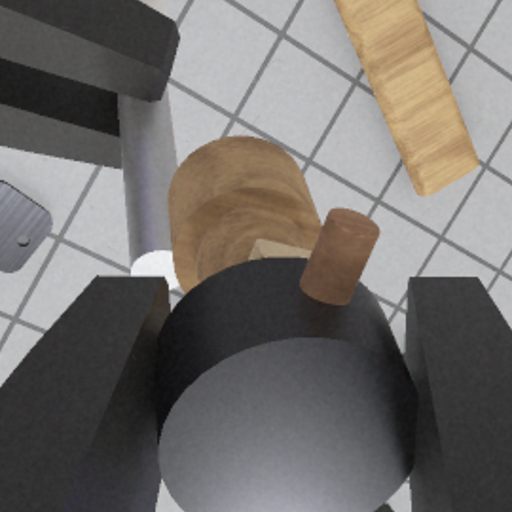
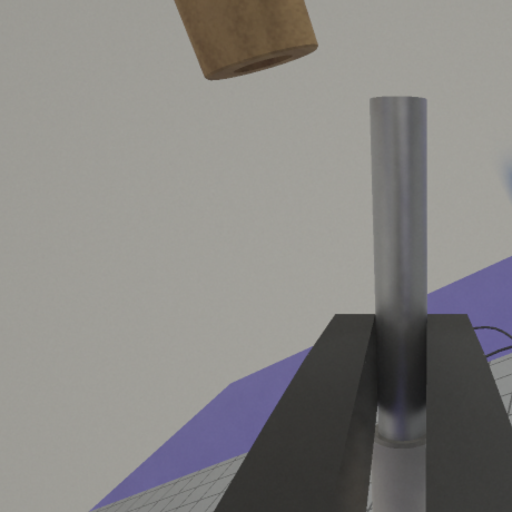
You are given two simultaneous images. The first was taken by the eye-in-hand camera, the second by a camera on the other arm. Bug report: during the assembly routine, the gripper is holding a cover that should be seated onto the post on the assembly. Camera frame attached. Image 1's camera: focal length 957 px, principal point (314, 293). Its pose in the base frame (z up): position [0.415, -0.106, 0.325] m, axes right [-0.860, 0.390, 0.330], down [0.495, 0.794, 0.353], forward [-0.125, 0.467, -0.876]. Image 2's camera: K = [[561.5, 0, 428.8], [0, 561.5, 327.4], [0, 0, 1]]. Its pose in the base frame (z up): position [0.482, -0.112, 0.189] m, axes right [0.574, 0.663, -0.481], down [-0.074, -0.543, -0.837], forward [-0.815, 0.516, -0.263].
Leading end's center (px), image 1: (238, 199)
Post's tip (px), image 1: (161, 271)
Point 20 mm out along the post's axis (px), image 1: (173, 386)
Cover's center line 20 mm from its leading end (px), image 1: (257, 283)
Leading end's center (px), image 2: (263, 64)
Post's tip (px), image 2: (398, 99)
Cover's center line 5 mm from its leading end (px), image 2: (250, 27)
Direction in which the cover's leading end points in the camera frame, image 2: [0.27, 0.89, 0.38]
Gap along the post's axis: 5 mm
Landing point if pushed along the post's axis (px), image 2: (266, 101)
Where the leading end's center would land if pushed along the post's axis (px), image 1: (232, 171)

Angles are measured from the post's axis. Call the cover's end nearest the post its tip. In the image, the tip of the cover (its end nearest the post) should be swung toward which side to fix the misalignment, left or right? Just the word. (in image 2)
left

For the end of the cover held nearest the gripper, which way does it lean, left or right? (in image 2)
left

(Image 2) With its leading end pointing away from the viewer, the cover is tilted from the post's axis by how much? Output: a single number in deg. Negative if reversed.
4

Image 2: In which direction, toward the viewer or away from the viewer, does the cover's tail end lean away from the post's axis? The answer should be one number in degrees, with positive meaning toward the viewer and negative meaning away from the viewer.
4

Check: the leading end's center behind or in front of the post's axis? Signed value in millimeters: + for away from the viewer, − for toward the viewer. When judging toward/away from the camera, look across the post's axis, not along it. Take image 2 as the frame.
7

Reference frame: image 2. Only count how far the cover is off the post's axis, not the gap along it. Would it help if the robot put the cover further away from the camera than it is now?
No

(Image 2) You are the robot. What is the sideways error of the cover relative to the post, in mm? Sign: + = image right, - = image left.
-20 mm

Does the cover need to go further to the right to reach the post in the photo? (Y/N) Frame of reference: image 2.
Y
